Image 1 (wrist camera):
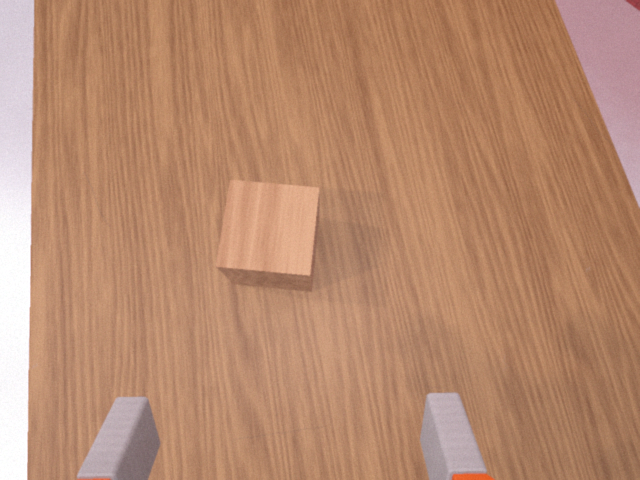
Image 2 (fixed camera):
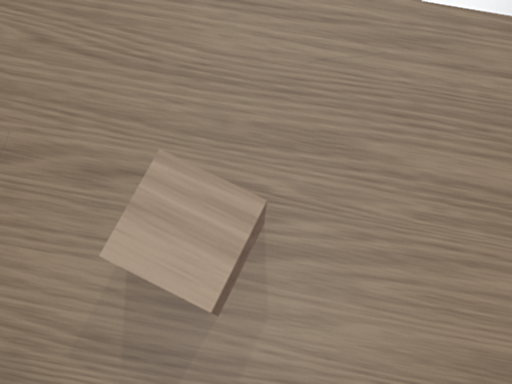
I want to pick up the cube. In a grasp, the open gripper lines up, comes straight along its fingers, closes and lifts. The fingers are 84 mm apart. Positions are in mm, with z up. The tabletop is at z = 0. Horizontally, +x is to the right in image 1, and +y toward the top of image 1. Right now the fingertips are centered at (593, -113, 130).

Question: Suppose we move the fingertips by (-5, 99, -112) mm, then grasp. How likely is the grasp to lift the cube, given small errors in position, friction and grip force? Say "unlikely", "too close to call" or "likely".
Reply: too close to call

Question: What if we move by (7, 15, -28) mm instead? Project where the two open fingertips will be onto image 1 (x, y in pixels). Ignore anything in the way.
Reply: (205, 371) and (422, 368)

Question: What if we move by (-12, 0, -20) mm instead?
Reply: (141, 414) and (375, 411)
